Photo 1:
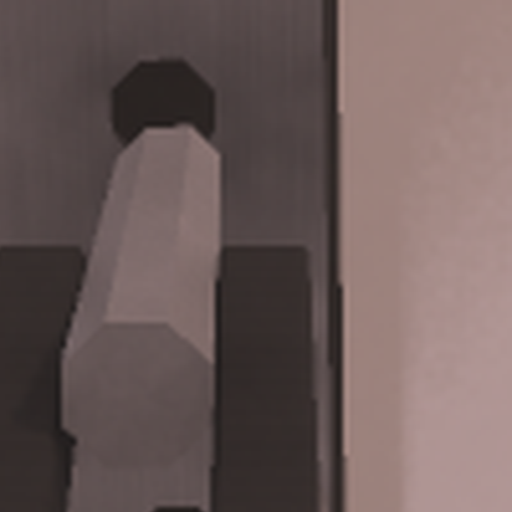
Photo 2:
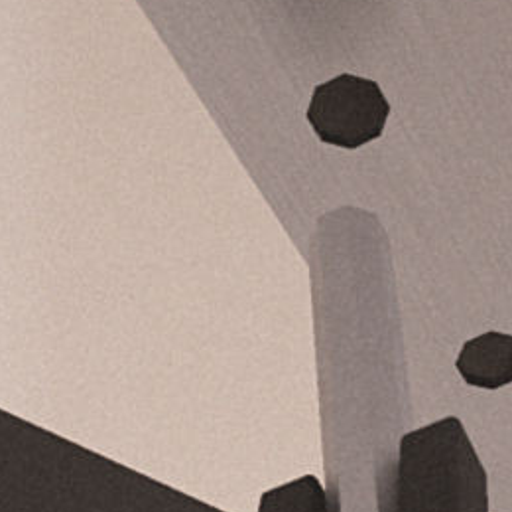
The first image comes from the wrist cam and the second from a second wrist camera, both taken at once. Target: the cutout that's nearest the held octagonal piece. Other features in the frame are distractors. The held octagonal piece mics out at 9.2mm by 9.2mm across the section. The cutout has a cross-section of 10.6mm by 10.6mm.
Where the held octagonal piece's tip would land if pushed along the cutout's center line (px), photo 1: [179, 117]
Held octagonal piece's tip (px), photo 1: [169, 177]
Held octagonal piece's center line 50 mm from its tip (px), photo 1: [149, 314]
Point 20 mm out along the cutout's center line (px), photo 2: [357, 191]
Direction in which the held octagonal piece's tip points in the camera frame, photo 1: [-0.01, -0.26, 0.96]
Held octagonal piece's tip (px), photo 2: [348, 240]
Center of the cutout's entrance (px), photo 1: [163, 112]
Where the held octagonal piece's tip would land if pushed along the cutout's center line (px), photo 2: [335, 113]
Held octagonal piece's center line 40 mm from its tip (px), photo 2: [370, 459]
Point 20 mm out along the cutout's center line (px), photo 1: [155, 149]
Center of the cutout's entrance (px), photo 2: [348, 111]
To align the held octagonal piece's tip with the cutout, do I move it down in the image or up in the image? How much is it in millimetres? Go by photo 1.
Up, 1 mm
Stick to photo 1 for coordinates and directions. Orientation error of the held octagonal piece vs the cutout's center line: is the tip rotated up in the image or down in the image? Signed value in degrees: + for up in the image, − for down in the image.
-1
